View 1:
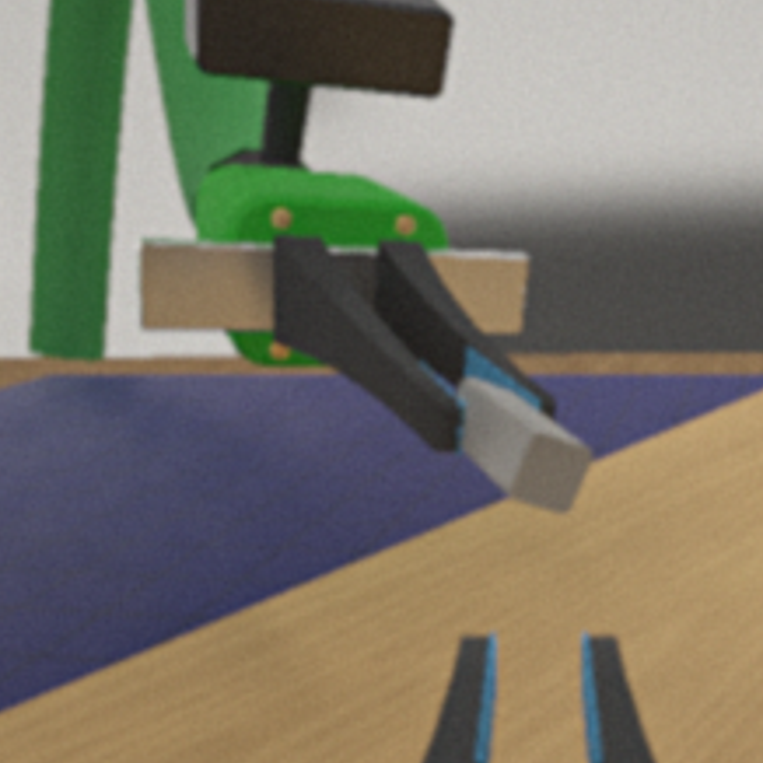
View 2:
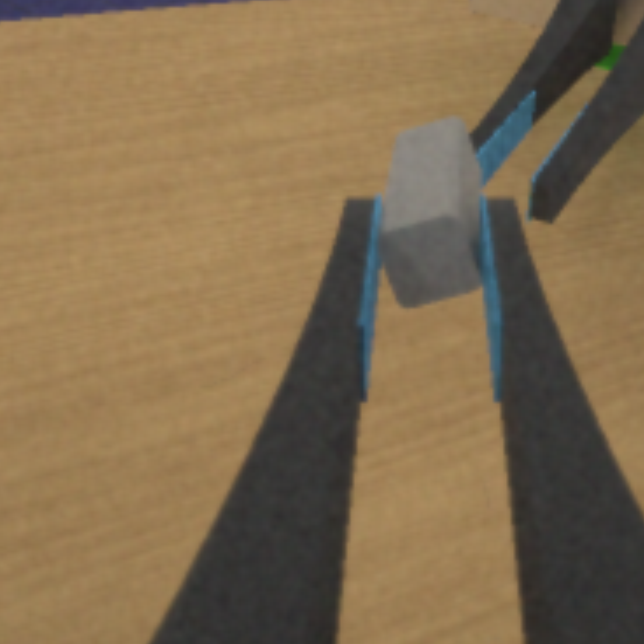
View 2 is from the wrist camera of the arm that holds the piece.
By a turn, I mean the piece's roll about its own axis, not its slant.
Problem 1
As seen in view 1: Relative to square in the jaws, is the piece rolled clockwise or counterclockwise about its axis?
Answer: clockwise
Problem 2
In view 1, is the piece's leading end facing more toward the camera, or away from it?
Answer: toward
